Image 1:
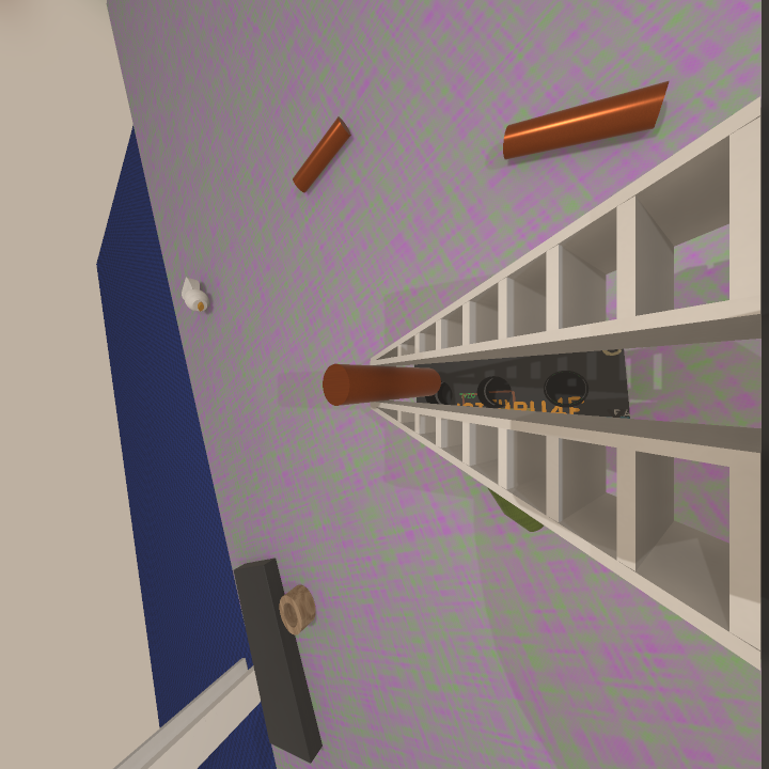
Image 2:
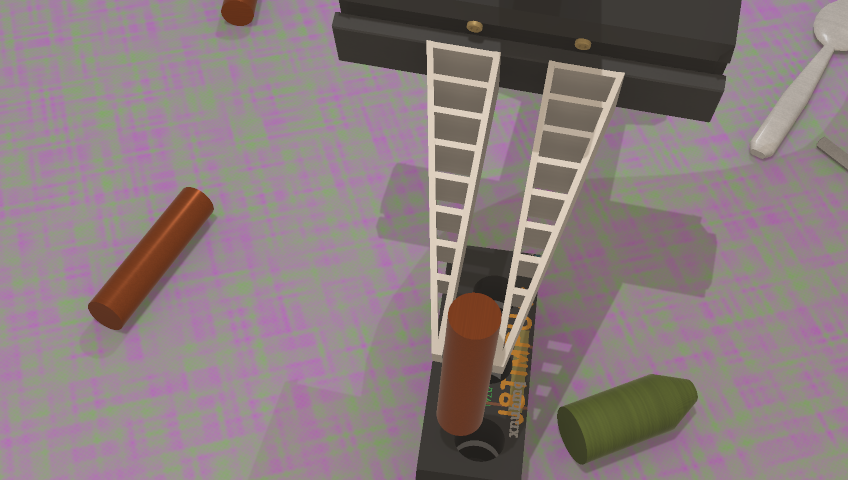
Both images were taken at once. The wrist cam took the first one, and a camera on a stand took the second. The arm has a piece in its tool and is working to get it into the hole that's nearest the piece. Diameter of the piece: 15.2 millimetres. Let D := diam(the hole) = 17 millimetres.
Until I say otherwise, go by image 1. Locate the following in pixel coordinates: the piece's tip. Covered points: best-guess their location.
[428, 382]

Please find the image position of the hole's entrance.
[438, 395]

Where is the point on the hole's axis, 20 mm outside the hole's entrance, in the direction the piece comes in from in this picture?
[423, 396]

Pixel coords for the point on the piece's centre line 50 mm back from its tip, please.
[363, 384]

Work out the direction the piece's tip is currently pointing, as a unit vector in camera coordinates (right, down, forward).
[0.66, -0.02, 0.75]

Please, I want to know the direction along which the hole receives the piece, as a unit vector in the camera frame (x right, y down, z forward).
[0.57, -0.01, 0.82]

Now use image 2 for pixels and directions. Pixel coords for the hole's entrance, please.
[479, 439]

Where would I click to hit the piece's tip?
[459, 414]

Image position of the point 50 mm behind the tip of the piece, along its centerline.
[471, 340]

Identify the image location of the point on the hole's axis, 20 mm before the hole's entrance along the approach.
[484, 407]

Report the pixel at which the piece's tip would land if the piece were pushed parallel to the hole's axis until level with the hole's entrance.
[457, 435]

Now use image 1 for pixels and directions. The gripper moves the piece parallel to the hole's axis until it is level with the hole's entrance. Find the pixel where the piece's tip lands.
[437, 382]

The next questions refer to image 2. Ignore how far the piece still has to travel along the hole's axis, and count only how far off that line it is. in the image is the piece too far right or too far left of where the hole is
too far left

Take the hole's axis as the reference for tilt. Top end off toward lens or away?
toward

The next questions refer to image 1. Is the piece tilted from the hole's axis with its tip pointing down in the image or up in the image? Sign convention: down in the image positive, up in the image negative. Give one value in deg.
-0.4
